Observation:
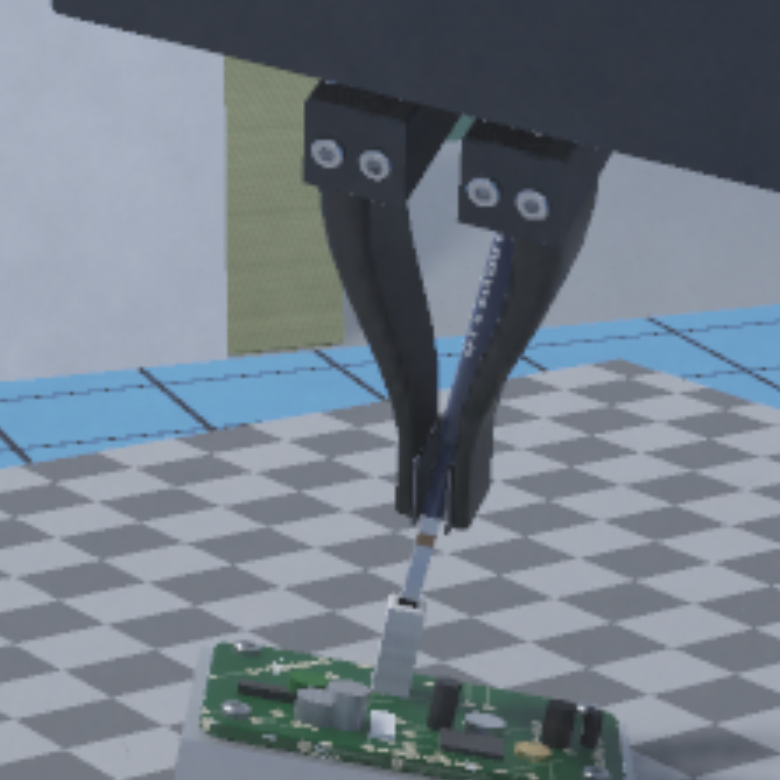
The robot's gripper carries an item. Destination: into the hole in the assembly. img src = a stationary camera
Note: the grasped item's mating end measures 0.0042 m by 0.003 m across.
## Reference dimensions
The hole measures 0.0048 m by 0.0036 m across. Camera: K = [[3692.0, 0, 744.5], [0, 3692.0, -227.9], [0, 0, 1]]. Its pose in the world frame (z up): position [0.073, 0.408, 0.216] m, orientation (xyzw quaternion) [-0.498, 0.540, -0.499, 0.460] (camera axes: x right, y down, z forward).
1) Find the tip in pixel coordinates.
(409, 598)
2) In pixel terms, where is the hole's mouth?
(408, 602)
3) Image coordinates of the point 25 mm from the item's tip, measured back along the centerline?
(449, 453)
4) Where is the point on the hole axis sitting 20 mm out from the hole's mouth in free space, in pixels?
(432, 488)
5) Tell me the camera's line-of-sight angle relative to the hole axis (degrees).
73
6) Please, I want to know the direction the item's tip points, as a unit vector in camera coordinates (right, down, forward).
[-0.26, 0.95, -0.16]
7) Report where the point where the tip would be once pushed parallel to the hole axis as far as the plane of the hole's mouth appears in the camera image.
(408, 602)
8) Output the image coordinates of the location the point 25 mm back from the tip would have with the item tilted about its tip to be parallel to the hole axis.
(439, 456)
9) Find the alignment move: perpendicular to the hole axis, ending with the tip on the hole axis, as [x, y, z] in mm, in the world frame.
[-0.3, 0.1, 0.0]
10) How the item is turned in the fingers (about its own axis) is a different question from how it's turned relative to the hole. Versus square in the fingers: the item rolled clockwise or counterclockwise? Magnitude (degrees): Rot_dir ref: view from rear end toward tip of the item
Unclear from this view: somewhere between 27° clockwise and 39° counterclockwise. I'd look again from closer, or from another side.
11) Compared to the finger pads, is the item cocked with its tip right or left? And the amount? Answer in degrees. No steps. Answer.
1° left
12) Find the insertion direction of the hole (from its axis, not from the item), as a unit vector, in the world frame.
[0.00, 0.21, -0.98]
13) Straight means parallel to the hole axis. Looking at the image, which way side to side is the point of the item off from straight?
Left
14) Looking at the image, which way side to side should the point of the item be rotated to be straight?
Right
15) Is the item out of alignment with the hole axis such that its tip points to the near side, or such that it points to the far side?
Near side
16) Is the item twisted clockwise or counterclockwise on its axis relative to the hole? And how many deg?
Can't tell exactly from this view: somewhere between 10° clockwise and 56° counterclockwise. I'd look again from closer, or from another side.
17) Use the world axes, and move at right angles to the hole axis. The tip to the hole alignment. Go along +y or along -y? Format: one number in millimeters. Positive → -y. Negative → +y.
-0.1
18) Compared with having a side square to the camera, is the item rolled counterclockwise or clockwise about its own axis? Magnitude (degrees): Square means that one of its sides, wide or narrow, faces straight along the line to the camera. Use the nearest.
Unclear from this view: probably between 35° clockwise and 31° counterclockwise. A closer look or another angle would help.
